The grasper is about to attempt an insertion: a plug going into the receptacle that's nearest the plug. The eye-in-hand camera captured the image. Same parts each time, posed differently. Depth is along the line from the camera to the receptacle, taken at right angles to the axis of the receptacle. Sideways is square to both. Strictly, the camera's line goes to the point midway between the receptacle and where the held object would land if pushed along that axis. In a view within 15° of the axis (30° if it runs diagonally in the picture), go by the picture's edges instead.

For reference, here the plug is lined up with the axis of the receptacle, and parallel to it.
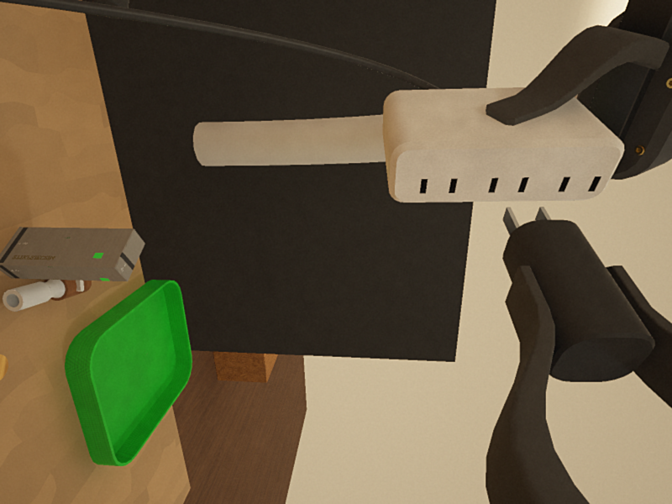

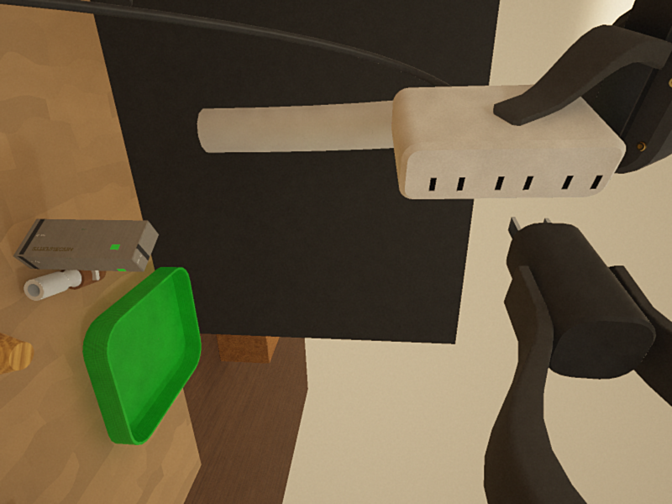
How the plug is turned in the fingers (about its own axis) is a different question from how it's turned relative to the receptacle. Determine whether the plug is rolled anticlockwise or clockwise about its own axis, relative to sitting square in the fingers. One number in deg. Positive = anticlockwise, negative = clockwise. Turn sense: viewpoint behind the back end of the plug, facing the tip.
-0.4

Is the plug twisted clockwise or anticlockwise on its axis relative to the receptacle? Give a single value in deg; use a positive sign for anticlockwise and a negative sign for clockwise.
0.0

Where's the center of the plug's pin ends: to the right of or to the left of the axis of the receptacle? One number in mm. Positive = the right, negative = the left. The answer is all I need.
-1.9

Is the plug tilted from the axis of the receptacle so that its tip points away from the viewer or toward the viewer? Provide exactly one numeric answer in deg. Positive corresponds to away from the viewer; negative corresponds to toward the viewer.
11.4

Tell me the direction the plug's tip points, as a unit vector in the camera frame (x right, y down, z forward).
[0.11, -0.57, 0.82]

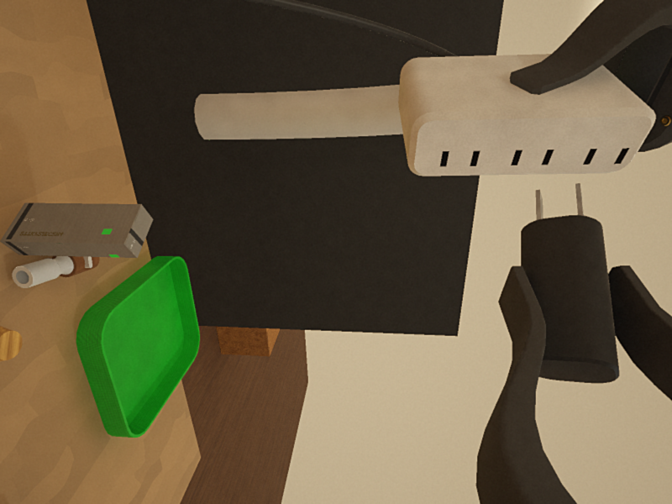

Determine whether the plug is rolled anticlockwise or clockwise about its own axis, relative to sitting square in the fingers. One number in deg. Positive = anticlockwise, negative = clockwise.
29.7

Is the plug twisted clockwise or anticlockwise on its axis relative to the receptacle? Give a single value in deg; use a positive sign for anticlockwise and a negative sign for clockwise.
28.2

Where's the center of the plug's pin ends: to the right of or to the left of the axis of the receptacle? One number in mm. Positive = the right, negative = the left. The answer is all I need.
2.1

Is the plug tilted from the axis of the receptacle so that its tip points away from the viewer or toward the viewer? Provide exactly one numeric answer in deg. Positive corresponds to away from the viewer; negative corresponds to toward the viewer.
-5.0

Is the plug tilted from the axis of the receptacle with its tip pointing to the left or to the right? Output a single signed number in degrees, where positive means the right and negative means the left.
18.3

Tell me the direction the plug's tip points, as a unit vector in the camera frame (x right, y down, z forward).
[0.21, -0.87, 0.45]
